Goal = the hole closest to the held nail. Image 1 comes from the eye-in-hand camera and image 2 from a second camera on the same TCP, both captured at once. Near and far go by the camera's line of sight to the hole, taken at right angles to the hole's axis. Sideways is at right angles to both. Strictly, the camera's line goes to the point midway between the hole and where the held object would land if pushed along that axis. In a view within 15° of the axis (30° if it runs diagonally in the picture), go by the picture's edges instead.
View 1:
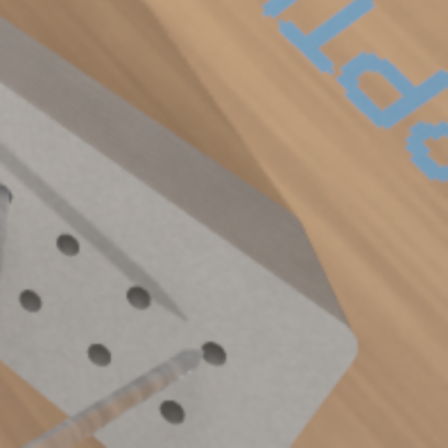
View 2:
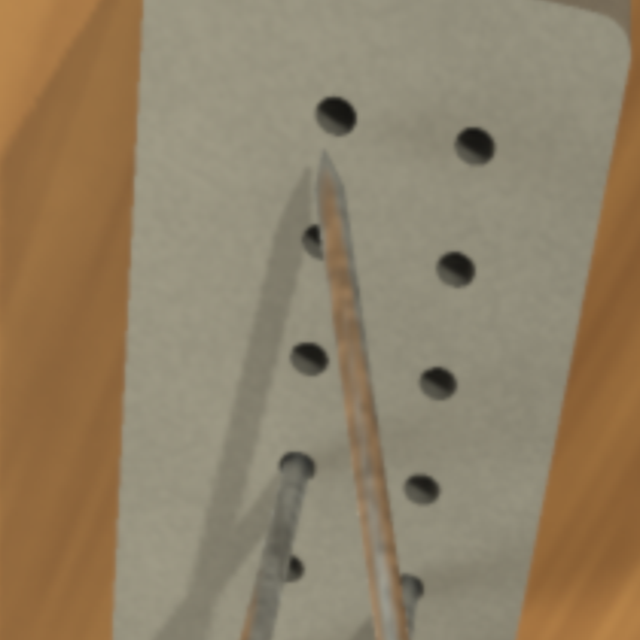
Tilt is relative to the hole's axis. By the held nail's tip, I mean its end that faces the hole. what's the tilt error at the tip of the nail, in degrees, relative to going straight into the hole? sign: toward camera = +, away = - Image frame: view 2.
+28.6°
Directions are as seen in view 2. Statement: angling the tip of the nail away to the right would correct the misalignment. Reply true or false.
true
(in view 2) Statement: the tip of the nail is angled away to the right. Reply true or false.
false
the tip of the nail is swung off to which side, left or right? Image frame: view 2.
left
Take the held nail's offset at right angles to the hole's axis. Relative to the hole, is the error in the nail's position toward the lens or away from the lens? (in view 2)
Away from the lens
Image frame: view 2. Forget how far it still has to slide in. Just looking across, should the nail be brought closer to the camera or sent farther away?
closer
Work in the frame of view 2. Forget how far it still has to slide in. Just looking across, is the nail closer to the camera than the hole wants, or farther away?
farther away
